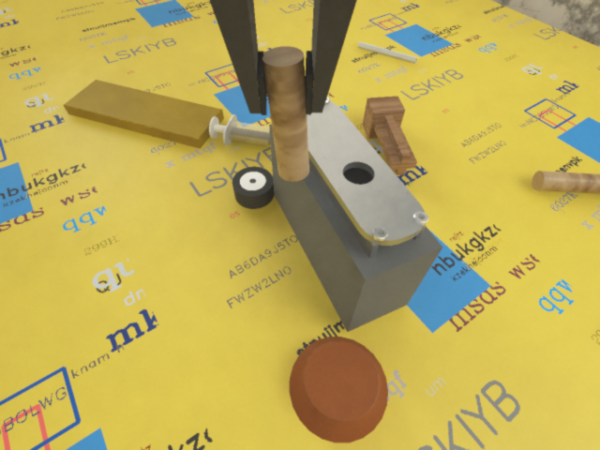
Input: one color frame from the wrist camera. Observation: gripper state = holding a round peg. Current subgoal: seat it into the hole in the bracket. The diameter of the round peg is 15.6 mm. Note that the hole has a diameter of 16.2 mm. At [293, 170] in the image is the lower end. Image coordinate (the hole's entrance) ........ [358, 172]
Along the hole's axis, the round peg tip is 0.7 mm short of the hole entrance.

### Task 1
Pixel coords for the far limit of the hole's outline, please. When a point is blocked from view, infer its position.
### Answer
[358, 161]

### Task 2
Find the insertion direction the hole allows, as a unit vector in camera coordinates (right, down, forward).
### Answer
[-0.02, 0.60, 0.80]

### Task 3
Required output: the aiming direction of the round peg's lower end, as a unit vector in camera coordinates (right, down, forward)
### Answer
[0.05, 0.62, 0.78]

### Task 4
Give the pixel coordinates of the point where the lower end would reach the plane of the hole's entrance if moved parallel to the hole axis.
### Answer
[293, 171]

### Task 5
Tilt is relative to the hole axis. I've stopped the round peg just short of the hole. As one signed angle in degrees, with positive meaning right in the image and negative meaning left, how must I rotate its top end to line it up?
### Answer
4°

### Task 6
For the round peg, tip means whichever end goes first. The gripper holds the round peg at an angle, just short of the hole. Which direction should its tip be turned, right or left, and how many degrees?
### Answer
Left, 4 degrees

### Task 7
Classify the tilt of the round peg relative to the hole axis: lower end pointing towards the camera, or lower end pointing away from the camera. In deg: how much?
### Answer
Towards, 1°

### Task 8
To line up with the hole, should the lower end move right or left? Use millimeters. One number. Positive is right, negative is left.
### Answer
32.6
